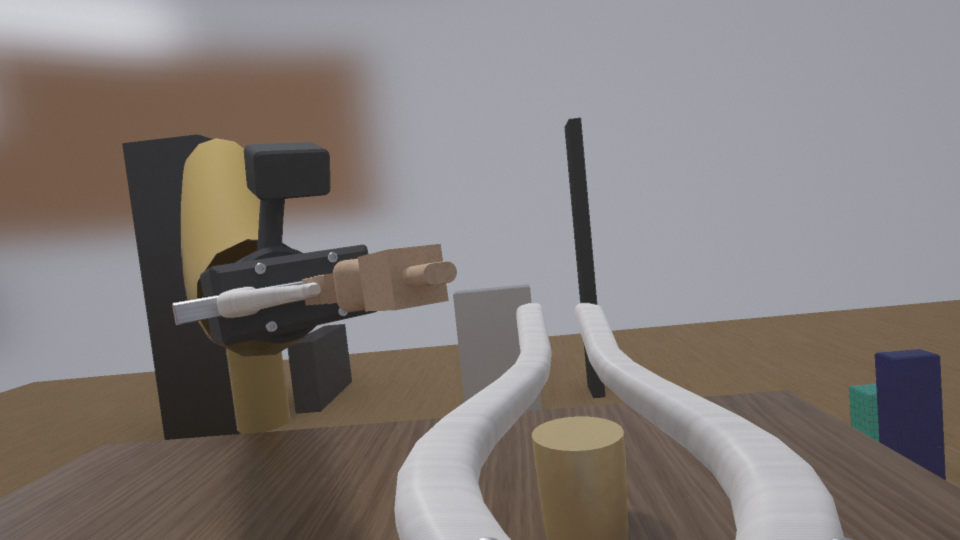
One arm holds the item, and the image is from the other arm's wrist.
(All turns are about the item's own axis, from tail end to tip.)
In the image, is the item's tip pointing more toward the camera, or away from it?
toward
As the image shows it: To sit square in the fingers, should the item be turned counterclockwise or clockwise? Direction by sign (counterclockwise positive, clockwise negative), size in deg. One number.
+2
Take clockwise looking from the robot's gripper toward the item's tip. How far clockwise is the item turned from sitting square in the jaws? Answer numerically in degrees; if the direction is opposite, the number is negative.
-2
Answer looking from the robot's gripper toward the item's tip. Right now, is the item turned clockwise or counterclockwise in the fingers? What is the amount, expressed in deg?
counterclockwise, 2 deg
